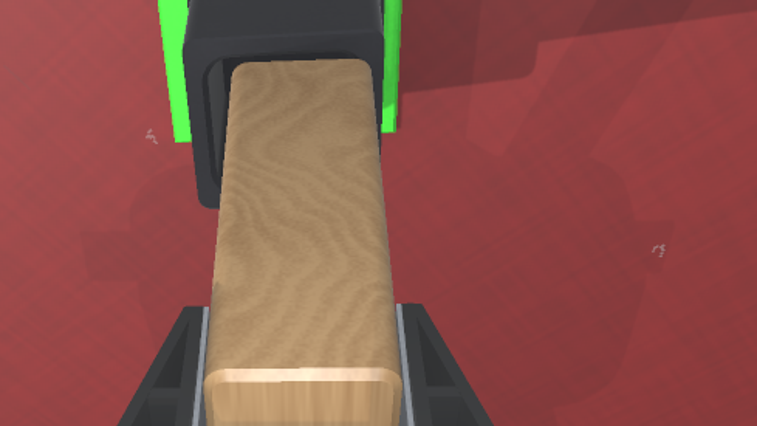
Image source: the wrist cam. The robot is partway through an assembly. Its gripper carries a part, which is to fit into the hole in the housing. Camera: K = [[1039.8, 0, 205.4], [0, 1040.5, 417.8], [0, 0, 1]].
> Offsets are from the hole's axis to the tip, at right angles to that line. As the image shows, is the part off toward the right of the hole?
Yes
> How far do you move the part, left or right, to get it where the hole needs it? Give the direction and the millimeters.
3 mm left
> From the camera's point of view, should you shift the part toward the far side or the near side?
The far side
